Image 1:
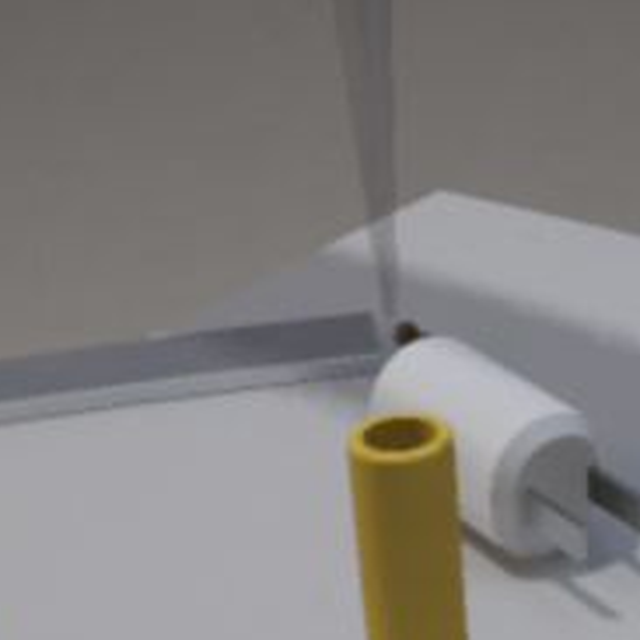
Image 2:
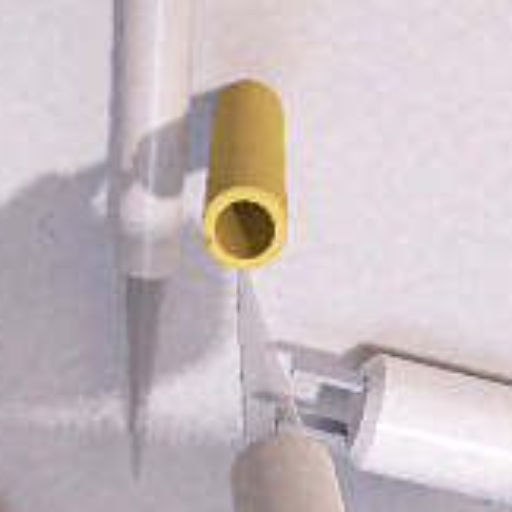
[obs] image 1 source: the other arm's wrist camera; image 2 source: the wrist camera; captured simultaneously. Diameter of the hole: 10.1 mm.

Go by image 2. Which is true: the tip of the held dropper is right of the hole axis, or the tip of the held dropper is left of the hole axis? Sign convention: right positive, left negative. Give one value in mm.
0
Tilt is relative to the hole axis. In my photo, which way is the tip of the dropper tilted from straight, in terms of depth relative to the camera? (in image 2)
Toward the camera
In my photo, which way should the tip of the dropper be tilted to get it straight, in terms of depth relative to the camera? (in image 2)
Away from the camera
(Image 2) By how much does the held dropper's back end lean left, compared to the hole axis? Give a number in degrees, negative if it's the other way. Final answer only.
-6.3
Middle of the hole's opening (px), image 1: [399, 434]
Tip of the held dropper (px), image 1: [390, 315]
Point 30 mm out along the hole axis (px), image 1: [383, 221]
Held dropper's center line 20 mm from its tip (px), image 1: [375, 162]
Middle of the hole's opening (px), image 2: [244, 230]
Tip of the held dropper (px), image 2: [241, 273]
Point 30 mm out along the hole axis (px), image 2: [242, 312]
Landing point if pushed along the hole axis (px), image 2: [243, 228]
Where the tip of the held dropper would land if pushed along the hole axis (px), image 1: [400, 435]
